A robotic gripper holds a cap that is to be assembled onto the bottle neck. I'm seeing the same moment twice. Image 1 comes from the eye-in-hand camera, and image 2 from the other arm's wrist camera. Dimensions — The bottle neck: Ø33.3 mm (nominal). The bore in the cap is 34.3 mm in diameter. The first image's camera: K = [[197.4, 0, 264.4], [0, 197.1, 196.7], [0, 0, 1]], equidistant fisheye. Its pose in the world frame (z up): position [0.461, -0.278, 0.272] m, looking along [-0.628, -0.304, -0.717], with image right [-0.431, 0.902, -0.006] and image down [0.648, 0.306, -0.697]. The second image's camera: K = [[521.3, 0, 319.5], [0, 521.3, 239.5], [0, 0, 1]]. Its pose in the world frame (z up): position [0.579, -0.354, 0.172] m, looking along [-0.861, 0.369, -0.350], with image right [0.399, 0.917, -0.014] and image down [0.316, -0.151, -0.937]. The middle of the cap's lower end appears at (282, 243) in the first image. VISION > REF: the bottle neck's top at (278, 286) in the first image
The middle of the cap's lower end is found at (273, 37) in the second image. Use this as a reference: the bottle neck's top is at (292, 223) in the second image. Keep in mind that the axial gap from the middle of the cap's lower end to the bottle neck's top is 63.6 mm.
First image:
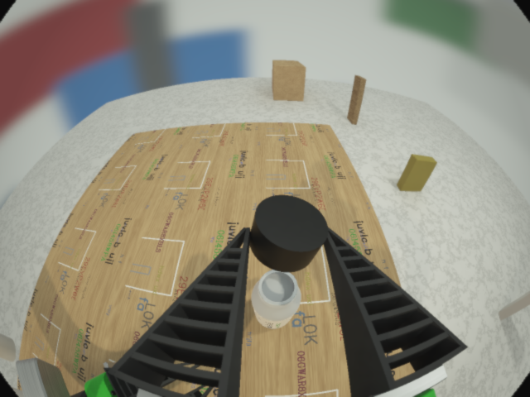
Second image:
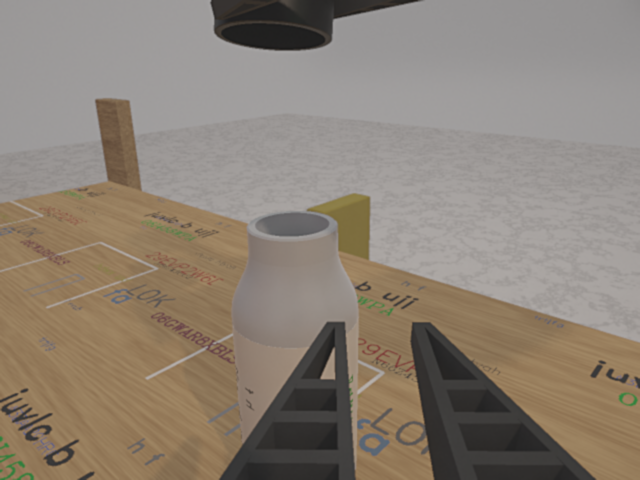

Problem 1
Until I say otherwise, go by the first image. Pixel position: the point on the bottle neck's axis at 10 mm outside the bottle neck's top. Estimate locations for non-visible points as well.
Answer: (278, 282)
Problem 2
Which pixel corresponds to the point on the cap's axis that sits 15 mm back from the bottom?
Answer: (290, 226)
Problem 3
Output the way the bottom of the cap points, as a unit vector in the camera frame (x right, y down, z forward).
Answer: [-0.20, 0.75, 0.63]
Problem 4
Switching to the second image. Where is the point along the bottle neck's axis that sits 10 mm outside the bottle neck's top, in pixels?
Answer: (291, 197)
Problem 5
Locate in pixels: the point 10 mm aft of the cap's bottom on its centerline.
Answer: (274, 5)
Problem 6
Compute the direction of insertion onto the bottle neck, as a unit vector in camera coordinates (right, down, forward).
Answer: [0.01, 0.94, 0.35]
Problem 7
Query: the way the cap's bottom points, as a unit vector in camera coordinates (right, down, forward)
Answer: [-0.04, 0.99, 0.13]
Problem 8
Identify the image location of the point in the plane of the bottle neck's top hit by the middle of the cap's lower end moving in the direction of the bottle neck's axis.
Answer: (281, 221)
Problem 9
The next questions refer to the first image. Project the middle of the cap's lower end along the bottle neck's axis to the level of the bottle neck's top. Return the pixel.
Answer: (277, 280)
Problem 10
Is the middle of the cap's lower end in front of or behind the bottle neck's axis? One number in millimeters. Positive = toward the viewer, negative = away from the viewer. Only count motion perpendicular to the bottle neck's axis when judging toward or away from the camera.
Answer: -5
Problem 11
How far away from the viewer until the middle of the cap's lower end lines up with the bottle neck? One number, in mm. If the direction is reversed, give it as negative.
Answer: -5
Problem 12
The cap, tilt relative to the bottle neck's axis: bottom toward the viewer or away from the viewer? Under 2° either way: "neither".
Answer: toward
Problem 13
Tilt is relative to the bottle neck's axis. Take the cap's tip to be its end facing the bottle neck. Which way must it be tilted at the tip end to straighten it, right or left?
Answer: right
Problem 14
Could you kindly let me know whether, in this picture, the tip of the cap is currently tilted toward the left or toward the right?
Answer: The tip is tilted toward the left.
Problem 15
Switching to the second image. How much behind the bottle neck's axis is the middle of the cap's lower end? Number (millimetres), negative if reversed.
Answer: 3
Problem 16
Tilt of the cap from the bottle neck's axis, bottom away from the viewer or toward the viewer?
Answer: toward
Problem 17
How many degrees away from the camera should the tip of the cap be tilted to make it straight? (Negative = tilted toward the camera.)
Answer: 13°
